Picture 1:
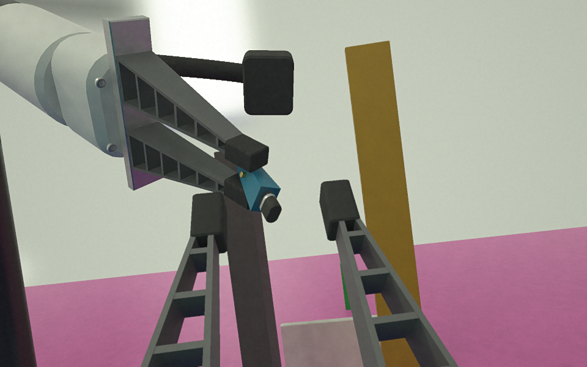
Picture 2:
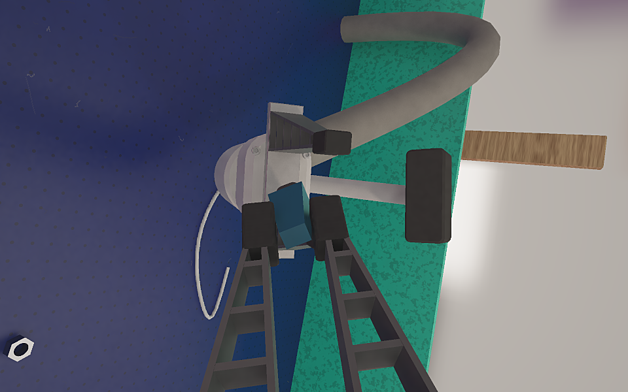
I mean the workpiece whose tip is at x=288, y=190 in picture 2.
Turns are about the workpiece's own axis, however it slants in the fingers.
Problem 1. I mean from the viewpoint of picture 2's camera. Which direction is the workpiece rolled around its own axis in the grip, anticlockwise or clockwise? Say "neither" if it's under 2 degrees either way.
Anticlockwise
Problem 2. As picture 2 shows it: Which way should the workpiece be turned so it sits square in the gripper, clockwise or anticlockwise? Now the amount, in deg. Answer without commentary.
Clockwise, 17 degrees
